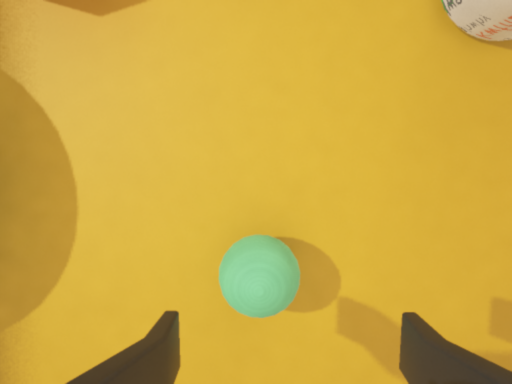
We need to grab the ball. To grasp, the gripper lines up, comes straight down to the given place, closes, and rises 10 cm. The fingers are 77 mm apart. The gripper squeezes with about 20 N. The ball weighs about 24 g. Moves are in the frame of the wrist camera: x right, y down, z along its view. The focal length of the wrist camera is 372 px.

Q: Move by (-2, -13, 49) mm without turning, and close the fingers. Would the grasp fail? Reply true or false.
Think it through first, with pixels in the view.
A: Open fingertips: (195, 272) and (356, 273)
Their height above the table: 37 mm
Way in: clear.
The fingers overlap it by 5 mm from their tips.
They meet a corner or a slope.
That's too steep for friction to hold.
Answer: true

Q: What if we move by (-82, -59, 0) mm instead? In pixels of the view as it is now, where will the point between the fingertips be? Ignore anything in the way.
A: (54, 171)

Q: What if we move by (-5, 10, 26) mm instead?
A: (271, 339)
